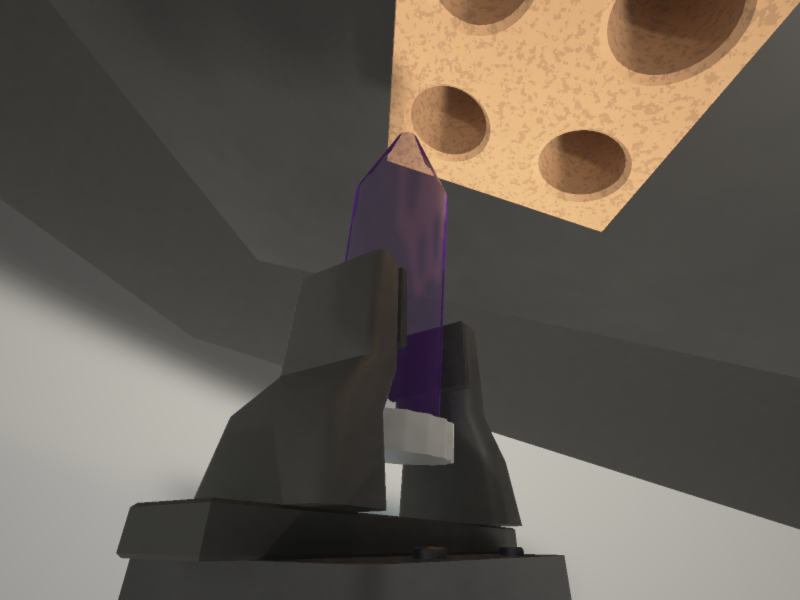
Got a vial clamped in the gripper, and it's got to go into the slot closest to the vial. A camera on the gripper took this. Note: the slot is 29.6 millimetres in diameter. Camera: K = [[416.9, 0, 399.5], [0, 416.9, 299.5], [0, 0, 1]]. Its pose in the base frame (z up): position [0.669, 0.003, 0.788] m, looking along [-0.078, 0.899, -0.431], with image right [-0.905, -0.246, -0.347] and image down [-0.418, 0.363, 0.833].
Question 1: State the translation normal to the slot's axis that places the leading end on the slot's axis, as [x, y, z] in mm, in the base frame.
[-9.6, 9.7, 0.0]
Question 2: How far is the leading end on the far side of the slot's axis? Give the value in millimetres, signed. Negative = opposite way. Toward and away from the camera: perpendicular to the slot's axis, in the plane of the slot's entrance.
-9
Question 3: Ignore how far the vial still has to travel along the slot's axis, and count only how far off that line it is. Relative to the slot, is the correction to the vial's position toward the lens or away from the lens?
Away from the lens
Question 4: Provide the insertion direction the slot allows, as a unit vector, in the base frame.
[0.00, 0.00, -1.00]
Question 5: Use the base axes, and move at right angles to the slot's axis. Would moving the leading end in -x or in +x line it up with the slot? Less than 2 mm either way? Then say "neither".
-x
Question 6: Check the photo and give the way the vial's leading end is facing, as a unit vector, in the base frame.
[0.27, 0.04, -0.96]
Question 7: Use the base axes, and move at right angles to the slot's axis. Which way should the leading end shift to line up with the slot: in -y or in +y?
+y
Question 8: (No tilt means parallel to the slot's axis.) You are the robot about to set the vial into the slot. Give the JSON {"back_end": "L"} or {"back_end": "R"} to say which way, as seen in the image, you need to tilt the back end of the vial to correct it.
{"back_end": "L"}
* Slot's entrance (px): [446, 126]
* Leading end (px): [407, 140]
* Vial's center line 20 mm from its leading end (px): [402, 188]
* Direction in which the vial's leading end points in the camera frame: [0.08, -0.90, 0.43]
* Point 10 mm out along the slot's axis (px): [437, 144]
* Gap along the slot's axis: 25 mm
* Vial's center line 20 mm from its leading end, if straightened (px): [385, 184]
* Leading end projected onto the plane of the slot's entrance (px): [431, 93]
